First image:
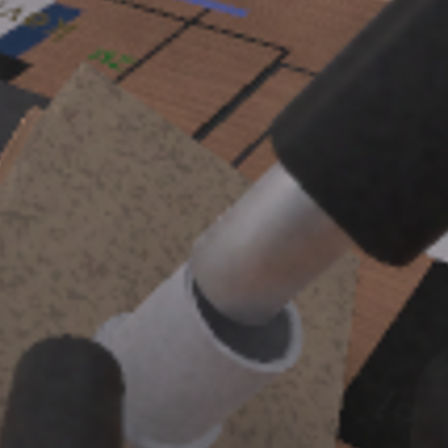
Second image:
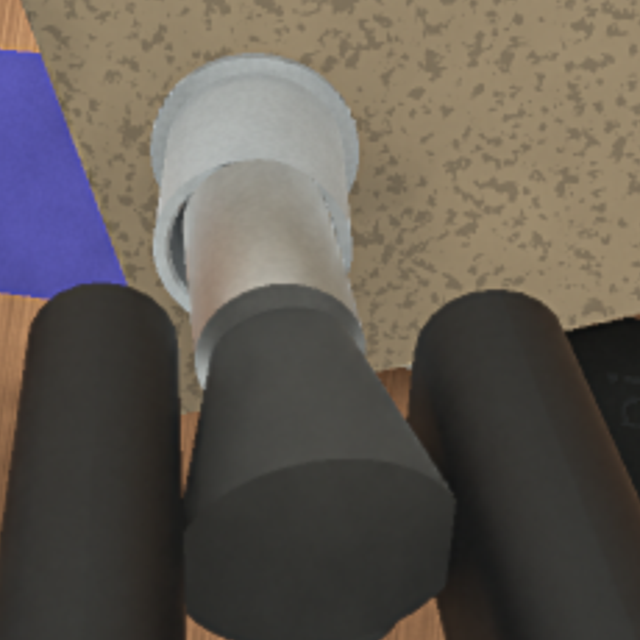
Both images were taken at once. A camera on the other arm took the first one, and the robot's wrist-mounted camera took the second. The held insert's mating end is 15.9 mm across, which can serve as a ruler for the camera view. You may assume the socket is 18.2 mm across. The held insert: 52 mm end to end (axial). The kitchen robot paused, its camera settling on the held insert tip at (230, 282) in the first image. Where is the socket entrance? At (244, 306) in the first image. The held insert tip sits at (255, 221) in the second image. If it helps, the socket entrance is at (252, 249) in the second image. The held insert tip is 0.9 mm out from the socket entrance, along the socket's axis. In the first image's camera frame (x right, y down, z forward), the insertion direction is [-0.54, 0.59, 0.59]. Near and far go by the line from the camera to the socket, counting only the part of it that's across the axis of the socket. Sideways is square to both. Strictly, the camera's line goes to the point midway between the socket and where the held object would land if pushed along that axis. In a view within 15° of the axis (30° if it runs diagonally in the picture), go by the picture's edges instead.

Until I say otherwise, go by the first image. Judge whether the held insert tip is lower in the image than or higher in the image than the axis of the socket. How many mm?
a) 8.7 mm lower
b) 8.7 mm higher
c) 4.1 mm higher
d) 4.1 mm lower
c
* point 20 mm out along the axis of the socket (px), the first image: (330, 230)
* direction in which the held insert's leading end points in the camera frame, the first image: [-0.59, 0.63, 0.51]
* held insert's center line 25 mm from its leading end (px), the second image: (280, 355)
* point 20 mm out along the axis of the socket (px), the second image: (249, 354)
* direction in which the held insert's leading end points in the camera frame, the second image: [-0.02, -0.39, 0.92]
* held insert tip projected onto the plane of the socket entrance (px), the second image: (255, 217)
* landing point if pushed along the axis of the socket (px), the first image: (226, 285)
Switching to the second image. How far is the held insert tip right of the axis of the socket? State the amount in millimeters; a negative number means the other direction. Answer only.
+0.3
